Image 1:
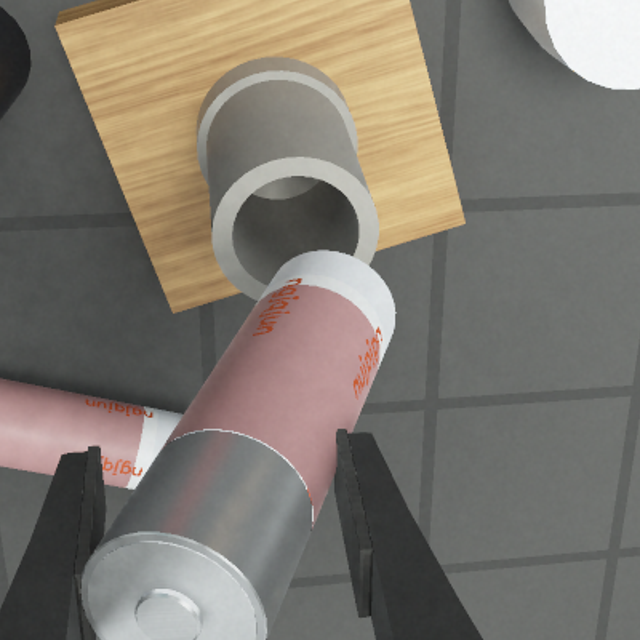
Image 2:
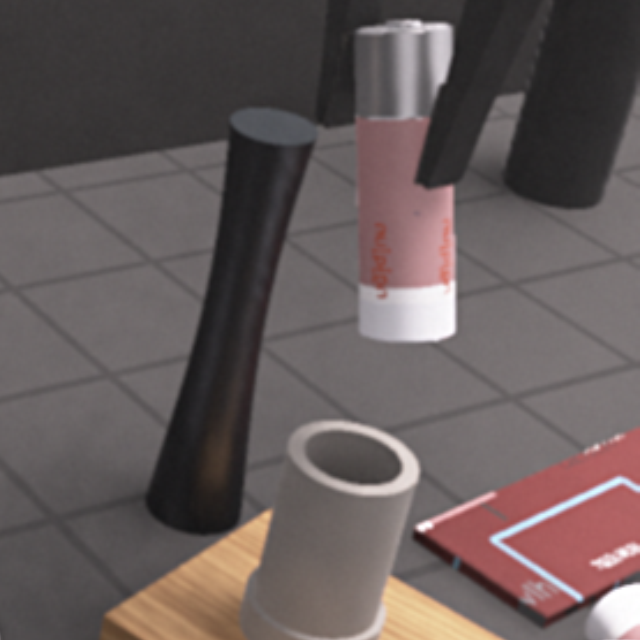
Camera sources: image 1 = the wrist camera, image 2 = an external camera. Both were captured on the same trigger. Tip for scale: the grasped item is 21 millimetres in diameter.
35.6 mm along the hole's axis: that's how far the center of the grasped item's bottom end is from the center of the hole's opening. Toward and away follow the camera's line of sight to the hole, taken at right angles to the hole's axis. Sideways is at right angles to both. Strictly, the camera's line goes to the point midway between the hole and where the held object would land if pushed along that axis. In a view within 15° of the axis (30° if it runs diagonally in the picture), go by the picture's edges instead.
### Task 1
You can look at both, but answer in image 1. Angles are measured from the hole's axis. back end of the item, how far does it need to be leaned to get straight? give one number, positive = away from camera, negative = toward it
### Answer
+5°
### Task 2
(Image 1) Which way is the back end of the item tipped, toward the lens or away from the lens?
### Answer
Toward the lens
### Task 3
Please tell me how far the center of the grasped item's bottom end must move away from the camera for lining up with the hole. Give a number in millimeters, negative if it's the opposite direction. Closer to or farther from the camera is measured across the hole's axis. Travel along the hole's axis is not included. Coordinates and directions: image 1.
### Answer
3.4
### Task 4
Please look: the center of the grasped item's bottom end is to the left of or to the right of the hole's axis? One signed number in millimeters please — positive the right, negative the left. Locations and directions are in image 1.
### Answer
3.1
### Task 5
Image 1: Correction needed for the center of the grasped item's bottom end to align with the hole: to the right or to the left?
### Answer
left
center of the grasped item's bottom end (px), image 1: (331, 309)
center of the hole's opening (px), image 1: (296, 234)
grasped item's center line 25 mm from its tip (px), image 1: (288, 391)
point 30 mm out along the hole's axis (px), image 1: (312, 314)
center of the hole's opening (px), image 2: (353, 457)
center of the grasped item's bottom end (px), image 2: (406, 332)
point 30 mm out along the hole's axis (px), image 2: (381, 351)
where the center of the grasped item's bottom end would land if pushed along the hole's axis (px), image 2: (372, 459)
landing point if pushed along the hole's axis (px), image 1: (309, 215)
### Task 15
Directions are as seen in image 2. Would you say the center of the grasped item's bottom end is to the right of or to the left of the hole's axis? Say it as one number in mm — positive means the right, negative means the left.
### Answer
4.4
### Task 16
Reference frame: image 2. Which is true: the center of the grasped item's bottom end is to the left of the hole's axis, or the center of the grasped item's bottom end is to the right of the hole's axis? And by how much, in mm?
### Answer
4.4 mm right
